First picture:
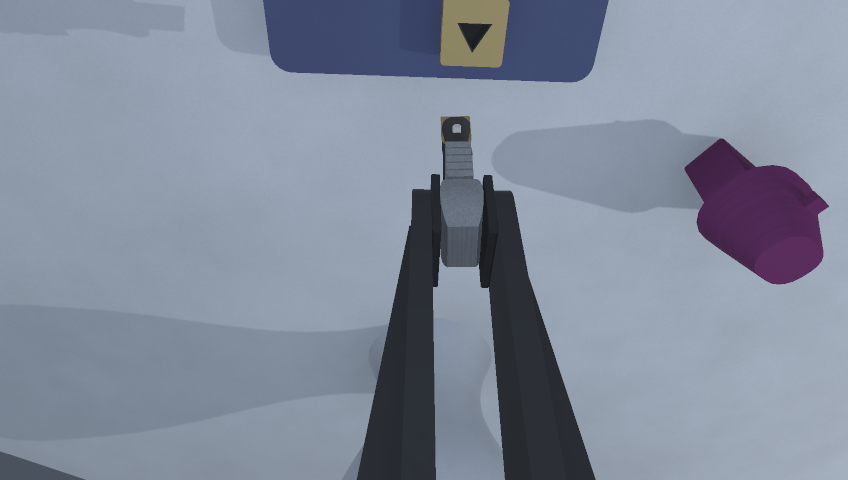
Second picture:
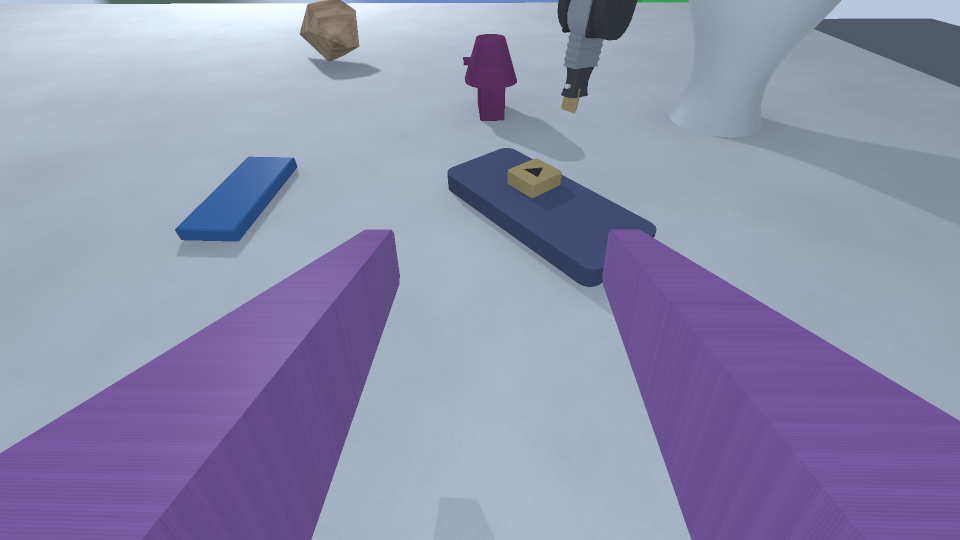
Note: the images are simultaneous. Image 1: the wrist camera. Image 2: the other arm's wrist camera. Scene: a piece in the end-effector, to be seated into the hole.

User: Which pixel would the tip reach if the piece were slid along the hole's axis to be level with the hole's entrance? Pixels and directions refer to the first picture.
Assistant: [451, 78]
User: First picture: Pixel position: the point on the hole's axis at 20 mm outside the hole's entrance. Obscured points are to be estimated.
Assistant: [479, 66]
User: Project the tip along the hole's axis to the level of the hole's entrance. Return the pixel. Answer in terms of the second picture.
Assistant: [563, 166]
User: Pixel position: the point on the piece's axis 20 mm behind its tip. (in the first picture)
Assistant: [458, 178]
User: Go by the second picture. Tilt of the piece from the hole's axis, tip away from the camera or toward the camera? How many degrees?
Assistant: 6 deg toward
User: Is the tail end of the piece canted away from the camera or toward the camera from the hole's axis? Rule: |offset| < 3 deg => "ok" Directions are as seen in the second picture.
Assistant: Away
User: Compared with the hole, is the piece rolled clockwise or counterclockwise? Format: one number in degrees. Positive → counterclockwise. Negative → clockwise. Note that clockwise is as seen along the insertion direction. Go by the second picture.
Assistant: 4
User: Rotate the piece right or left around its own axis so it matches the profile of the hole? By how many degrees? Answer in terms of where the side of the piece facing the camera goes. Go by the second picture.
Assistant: 4 deg left
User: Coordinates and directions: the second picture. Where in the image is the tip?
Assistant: [570, 110]
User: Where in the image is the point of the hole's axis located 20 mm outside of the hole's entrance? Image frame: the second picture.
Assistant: [538, 126]
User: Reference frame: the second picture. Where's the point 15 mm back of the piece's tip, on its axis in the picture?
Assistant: [579, 70]
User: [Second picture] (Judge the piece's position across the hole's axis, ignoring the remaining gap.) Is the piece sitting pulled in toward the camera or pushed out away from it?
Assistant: Pushed out away from the camera, 6.1 mm.
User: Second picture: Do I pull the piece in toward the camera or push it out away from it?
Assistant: Pull it in toward the camera, 6.1 mm.
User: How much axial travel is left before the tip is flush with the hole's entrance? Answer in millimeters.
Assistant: 24.6 mm
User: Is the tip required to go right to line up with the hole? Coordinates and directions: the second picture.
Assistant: No
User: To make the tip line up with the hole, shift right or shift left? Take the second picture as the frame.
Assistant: Left
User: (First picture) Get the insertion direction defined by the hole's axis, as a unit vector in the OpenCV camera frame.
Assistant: [0.00, -0.65, 0.76]
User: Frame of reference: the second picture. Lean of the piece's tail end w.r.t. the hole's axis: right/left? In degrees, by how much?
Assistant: 5 deg right
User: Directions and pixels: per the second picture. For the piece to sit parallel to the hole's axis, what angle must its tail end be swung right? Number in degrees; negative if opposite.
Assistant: -5
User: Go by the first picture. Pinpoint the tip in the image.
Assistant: [455, 122]
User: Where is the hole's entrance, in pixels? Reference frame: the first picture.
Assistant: [473, 33]
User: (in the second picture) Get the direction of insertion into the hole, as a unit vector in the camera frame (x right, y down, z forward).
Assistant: [0.00, 0.74, 0.68]
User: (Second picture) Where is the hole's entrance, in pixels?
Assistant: [534, 171]
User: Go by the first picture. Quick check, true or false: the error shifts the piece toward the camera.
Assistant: False
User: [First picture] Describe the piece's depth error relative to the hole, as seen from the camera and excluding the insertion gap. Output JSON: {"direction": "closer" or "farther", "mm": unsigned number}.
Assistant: {"direction": "farther", "mm": 11.3}
